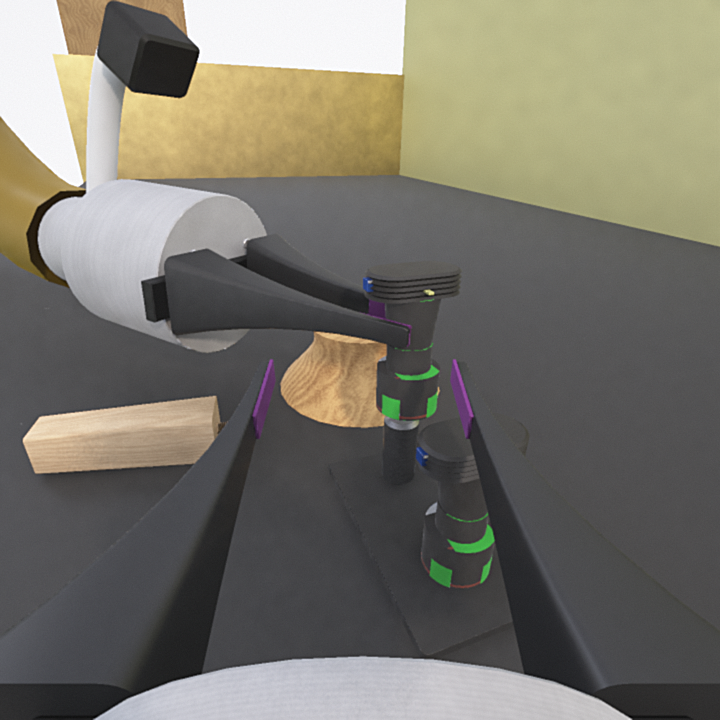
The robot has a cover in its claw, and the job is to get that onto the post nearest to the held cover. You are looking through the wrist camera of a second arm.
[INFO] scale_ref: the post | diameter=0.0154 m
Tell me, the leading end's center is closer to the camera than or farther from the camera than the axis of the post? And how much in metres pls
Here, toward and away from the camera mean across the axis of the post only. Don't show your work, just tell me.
0.002 m closer
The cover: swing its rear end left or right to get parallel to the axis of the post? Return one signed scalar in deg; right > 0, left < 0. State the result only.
0.4
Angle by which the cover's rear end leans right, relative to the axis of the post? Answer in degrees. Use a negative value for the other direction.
-0.4
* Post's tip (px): [401, 416]
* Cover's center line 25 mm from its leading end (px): [409, 351]
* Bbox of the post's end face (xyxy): [388, 409, 415, 424]
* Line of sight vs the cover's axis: 59.8 degrees
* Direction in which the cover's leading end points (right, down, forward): [-0.01, 0.90, 0.43]
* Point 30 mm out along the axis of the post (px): [405, 355]
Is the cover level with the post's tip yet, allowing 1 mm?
No
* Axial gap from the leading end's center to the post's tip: 0.008 m
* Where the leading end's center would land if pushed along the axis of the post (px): [404, 419]
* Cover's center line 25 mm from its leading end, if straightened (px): [409, 352]
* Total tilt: 1.8 degrees
